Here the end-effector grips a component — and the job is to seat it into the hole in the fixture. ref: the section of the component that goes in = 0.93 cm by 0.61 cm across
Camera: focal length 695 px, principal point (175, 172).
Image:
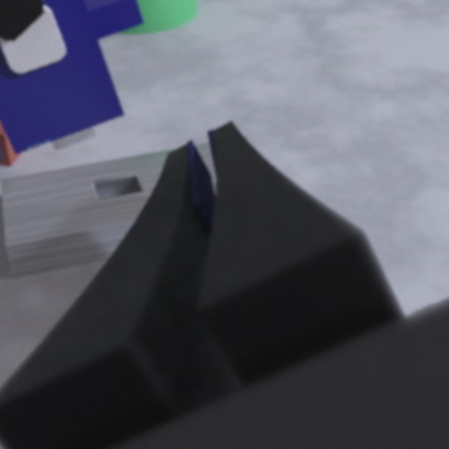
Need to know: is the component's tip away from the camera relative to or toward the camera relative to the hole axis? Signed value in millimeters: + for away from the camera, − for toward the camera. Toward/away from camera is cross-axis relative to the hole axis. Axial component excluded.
-6.2

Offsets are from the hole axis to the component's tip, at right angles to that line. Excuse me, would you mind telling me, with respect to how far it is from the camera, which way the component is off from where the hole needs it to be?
Too near the camera

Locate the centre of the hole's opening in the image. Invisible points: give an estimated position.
(117, 186)

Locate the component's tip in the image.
(74, 136)

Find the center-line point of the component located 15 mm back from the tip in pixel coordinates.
(49, 76)

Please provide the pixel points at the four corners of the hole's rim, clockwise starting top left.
(93, 181), (136, 173), (142, 190), (98, 198)

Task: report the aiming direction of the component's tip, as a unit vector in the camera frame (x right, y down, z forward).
[0.25, 0.78, 0.57]

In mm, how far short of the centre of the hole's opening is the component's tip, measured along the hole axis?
18.4 mm

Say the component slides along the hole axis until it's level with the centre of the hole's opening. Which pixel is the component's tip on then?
(84, 205)
